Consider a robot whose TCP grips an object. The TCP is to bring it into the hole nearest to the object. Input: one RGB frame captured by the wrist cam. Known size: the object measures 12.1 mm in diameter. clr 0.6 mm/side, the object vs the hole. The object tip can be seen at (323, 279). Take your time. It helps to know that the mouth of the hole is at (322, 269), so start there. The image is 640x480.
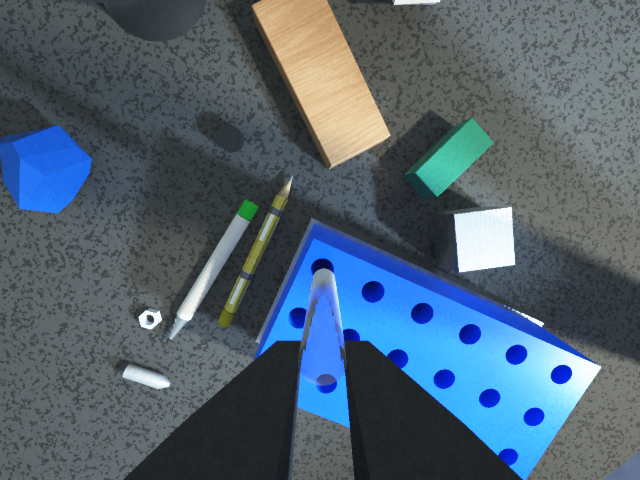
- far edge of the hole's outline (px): (323, 280)
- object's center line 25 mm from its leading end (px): (323, 291)
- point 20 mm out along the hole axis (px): (323, 280)
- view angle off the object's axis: 12°
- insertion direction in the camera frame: [-0.01, -0.19, 0.98]
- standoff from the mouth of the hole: 12.3 mm
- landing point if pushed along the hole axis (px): (323, 272)

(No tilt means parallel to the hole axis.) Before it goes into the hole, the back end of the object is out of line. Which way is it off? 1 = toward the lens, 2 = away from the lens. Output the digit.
1

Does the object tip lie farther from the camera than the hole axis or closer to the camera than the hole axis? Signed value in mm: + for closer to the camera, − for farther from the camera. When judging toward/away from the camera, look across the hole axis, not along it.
-1.9

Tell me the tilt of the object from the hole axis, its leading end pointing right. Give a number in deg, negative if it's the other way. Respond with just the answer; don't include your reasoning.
1

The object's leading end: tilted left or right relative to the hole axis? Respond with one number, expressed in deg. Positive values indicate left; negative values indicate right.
-1
